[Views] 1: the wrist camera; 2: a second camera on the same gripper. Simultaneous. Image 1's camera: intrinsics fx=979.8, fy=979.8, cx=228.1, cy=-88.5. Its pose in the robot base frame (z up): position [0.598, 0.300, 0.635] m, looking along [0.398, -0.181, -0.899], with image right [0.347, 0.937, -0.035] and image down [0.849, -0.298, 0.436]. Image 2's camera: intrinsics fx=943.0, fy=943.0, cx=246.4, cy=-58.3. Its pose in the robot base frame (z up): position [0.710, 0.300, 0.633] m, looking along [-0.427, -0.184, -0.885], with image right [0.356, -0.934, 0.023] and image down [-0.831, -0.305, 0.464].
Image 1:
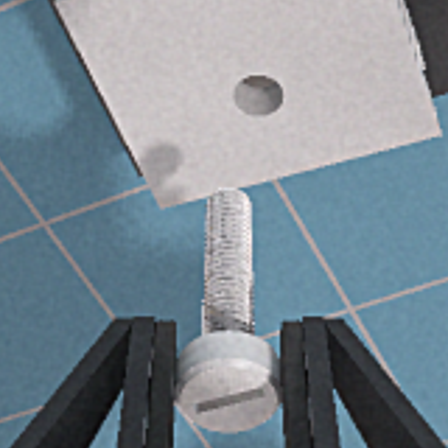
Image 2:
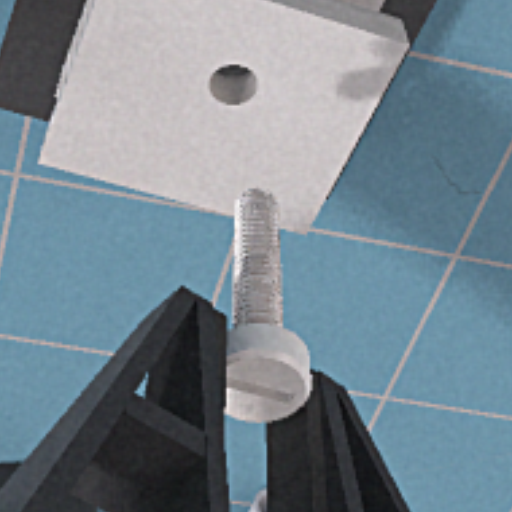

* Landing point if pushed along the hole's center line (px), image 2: (251, 97)

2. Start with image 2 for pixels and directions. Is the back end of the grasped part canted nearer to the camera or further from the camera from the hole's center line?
Nearer

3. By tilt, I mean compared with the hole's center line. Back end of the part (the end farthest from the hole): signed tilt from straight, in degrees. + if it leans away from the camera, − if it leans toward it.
-2°
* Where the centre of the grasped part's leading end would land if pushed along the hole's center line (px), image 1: (233, 95)
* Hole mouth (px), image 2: (233, 85)

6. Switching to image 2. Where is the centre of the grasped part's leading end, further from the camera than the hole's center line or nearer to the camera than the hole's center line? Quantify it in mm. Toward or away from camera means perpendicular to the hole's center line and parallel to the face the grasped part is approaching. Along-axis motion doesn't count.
1.7 mm further
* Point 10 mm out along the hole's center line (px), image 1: (257, 160)
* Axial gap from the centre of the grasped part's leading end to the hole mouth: 15.8 mm
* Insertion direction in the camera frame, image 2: [-0.02, -0.46, 0.89]
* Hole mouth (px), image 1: (258, 96)

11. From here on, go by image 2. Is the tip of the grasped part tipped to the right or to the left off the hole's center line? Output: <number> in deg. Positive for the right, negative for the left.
1

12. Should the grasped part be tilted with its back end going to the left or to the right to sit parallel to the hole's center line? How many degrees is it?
1° right

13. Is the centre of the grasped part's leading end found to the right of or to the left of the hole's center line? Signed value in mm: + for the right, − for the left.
1.9

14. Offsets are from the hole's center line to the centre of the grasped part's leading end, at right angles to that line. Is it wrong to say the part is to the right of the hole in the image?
No
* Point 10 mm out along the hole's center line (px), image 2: (234, 148)
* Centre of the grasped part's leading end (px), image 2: (256, 203)
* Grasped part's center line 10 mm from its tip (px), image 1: (228, 293)
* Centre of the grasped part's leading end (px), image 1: (228, 203)
